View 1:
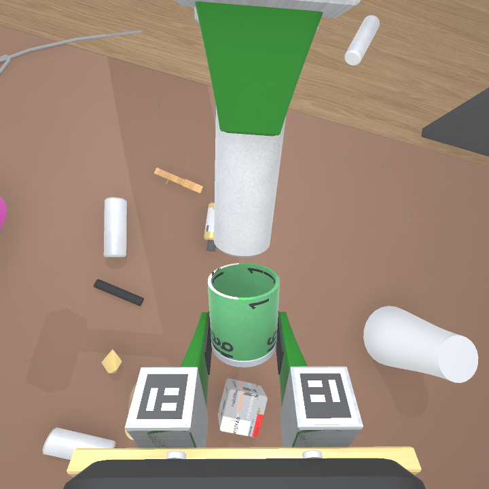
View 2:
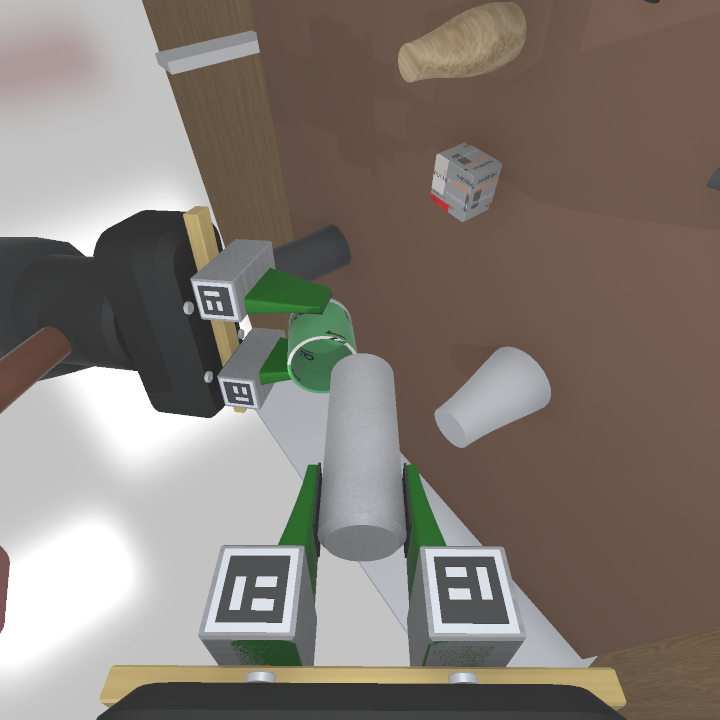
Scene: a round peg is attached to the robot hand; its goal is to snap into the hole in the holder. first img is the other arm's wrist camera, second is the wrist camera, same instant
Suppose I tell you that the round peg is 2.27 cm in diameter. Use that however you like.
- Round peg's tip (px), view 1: [241, 245]
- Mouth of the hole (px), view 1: [243, 279]
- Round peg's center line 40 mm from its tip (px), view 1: [248, 143]
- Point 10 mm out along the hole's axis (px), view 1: [243, 255]
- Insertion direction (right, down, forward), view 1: [0.00, 0.92, 0.40]
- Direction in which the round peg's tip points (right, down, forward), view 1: [-0.07, 0.86, 0.50]
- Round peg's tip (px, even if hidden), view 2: [362, 374]
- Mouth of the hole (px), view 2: [323, 366]
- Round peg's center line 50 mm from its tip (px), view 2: [362, 495]
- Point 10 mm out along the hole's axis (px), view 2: [324, 382]
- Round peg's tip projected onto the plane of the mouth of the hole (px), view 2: [359, 361]
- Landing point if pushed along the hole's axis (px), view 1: [241, 262]
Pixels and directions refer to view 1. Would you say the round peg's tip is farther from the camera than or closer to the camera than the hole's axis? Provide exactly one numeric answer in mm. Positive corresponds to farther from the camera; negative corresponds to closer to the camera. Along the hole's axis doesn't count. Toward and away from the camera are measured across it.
14
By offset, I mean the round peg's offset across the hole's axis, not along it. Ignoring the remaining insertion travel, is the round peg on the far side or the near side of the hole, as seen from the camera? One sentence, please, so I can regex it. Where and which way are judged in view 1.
It is on the far side.
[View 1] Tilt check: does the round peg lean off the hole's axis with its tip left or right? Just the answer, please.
Left
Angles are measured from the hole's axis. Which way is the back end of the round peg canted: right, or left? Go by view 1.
It's canted right.
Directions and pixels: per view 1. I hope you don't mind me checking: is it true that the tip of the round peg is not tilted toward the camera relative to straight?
Yes
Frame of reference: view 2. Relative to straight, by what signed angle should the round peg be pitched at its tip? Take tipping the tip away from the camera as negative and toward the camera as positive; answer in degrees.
-4°
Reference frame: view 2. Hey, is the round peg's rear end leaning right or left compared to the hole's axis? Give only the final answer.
Left
